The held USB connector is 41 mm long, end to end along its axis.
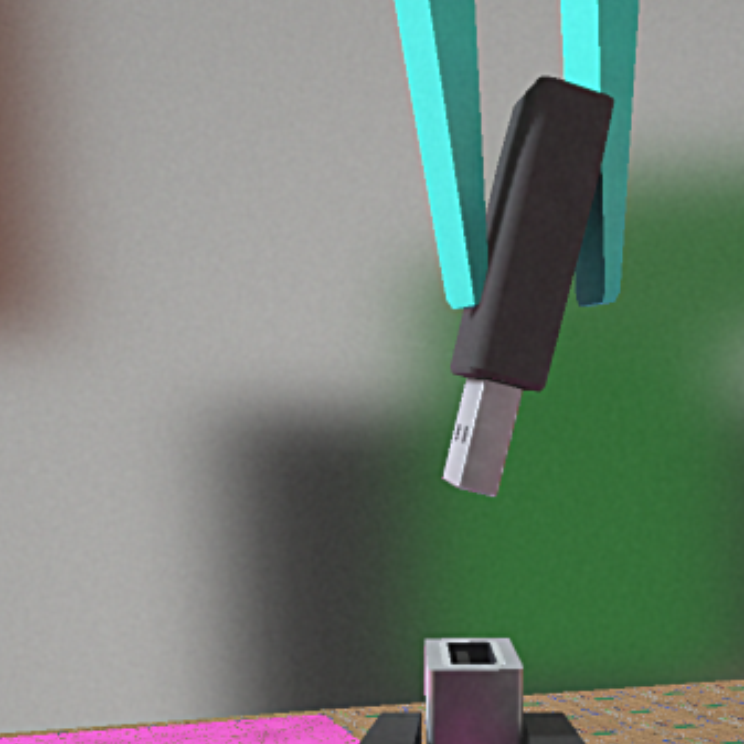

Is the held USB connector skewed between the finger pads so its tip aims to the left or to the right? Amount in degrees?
left, 16°
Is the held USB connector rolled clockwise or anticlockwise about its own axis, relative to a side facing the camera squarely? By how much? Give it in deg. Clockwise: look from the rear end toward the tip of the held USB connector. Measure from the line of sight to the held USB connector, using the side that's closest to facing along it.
anticlockwise, 10°
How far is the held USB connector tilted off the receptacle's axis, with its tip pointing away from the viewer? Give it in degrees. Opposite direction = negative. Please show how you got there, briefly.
If it were straight, the held USB connector would be seen about 86° from end-on
It's seen about 87° from end-on
Its rear end leans 87 - 86 = 1° away from the viewer, so its tip points toward the viewer
Answer: -1
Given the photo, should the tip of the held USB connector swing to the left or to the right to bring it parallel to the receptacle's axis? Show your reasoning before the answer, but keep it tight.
Tip at (468, 488)
30 mm back along its center line: (534, 214)
If it were straight, that would be at (467, 205)
The difference has a component of 67.2 px to the right
At about 9.28 px/mm, that's 67.2 / 9.28 = 7.2 mm
Its rear end leans asin(7.2 / 30) = 14° that way, so its tip points to the left
Answer: right
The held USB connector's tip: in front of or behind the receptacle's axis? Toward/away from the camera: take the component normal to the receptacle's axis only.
behind
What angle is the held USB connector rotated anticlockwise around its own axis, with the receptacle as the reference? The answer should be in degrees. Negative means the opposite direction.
+6
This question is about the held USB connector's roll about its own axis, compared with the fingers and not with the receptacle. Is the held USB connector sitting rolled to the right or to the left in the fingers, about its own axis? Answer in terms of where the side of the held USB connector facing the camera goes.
left
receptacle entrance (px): (471, 653)
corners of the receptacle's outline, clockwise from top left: (446, 642), (489, 642), (498, 664), (451, 665)
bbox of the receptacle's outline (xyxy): [446, 642, 498, 665]
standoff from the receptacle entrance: 18.4 mm
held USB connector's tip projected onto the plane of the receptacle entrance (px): (468, 646)
